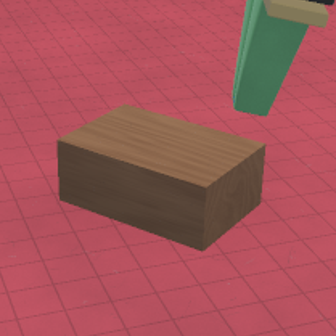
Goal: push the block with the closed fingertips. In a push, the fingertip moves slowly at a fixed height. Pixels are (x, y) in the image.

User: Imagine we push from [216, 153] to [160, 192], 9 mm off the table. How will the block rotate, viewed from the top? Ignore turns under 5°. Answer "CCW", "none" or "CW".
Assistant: CW
